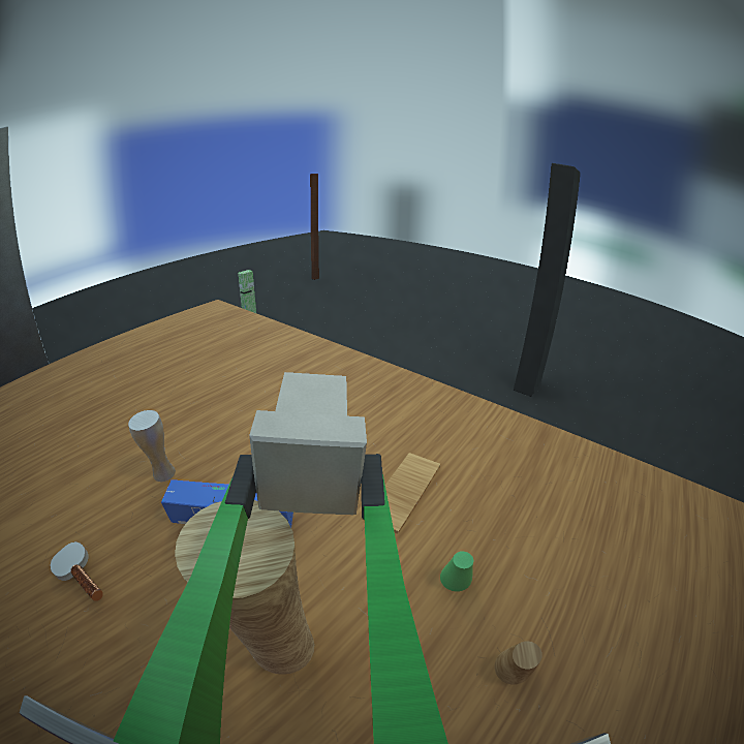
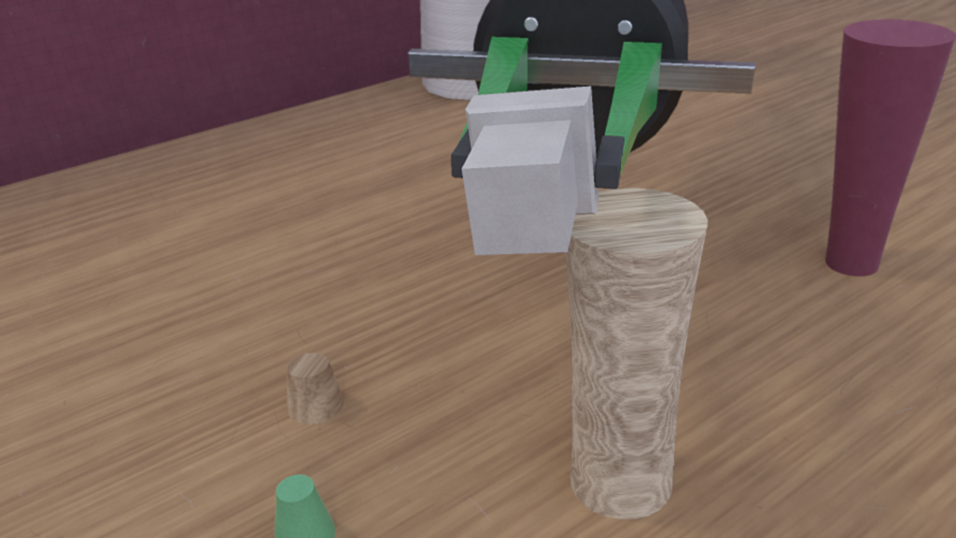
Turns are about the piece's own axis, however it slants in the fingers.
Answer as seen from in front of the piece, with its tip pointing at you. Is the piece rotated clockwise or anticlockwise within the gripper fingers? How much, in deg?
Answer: 7 deg anticlockwise
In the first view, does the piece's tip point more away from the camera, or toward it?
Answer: Away
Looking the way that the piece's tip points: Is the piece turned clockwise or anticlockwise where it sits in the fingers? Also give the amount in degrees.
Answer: 7 deg clockwise
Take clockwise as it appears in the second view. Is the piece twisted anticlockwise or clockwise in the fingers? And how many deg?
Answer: 7 deg anticlockwise
